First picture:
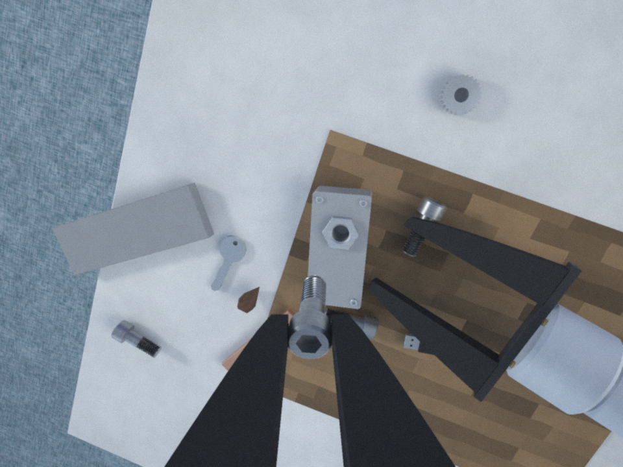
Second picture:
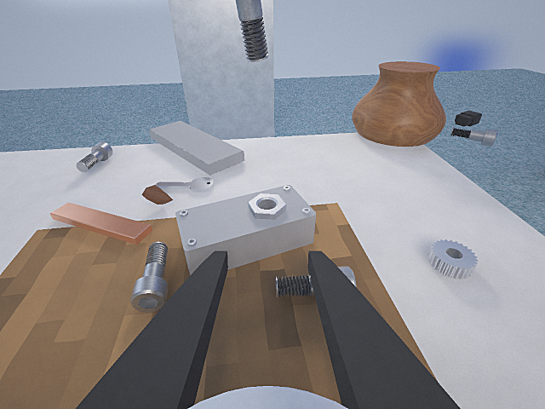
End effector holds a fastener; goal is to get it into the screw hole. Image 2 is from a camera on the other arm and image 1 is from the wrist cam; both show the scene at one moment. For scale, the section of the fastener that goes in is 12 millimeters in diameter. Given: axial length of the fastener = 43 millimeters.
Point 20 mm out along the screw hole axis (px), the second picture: (266, 177)
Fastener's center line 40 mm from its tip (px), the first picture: (309, 338)

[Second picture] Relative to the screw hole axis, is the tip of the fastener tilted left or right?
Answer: Right

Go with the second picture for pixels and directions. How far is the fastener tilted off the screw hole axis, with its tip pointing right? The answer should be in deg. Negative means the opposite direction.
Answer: 7
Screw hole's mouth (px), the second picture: (267, 203)

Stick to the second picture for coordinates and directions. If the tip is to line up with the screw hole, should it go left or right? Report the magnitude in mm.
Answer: Right, 3 mm

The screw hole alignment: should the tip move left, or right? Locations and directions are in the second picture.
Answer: Right
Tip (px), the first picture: (314, 284)
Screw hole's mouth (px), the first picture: (340, 234)
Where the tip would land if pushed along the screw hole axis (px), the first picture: (333, 235)

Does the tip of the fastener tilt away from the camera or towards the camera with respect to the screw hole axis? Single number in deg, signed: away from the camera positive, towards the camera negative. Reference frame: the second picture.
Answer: 9
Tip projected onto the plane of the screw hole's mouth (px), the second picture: (262, 199)

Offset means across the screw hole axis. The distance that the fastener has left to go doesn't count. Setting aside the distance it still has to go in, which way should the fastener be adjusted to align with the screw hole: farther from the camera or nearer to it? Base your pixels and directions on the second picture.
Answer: Nearer

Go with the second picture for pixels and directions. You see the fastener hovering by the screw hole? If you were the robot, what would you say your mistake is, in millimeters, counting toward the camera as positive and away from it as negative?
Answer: -4 mm
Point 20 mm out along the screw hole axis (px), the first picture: (337, 242)
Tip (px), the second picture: (257, 58)
